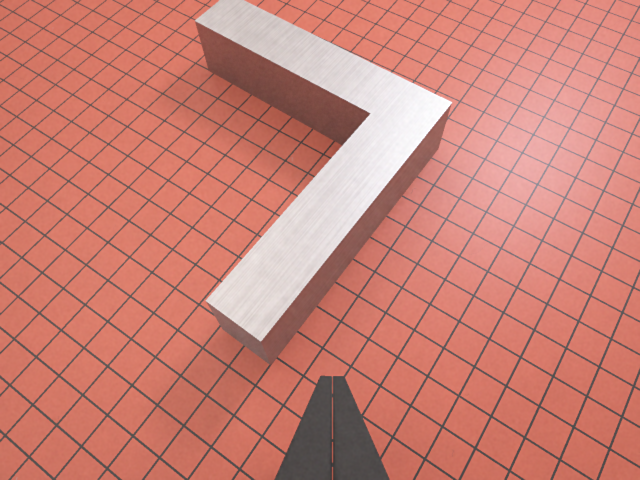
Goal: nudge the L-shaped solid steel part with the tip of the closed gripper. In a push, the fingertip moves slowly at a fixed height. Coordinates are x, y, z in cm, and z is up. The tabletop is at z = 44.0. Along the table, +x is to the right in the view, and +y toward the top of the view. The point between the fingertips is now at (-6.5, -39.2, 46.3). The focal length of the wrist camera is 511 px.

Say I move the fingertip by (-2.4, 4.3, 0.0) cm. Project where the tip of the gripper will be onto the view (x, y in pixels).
(265, 274)

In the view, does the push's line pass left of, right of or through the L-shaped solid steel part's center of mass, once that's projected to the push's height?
Left of it

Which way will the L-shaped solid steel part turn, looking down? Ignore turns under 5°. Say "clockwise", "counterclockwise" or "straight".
clockwise

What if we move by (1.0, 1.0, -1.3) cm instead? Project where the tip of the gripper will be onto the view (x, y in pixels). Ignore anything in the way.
(358, 373)
